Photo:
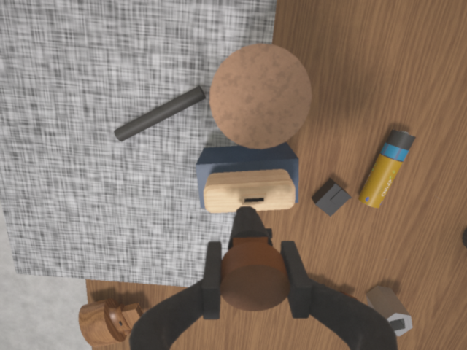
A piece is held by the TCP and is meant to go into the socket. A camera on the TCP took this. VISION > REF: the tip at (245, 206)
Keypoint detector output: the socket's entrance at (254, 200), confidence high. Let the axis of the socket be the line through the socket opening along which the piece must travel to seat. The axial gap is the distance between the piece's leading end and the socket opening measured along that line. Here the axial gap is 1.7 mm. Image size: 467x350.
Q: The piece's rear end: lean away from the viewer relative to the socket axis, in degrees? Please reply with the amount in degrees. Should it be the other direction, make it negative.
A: 0
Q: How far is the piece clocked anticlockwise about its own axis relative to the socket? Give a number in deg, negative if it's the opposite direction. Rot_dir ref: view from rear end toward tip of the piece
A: -3
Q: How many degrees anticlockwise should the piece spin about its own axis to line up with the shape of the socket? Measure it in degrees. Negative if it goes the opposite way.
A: 3
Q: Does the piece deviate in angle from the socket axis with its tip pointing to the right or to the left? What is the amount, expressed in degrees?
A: left, 1 degree
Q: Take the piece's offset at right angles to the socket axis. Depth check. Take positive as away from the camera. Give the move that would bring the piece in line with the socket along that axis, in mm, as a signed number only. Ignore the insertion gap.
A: -3
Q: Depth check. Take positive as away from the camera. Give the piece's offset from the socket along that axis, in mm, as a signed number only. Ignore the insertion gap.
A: +3
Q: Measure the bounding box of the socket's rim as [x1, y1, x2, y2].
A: [244, 197, 264, 202]
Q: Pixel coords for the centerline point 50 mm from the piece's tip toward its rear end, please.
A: (251, 255)
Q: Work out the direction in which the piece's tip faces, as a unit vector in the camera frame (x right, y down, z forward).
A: [-0.01, -0.33, 0.95]
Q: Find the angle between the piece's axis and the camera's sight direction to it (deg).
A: 26 degrees
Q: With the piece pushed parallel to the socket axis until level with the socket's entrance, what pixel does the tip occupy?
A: (245, 205)
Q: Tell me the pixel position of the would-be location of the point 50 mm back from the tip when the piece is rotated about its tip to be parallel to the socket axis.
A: (248, 255)
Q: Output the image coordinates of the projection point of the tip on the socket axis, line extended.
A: (254, 201)
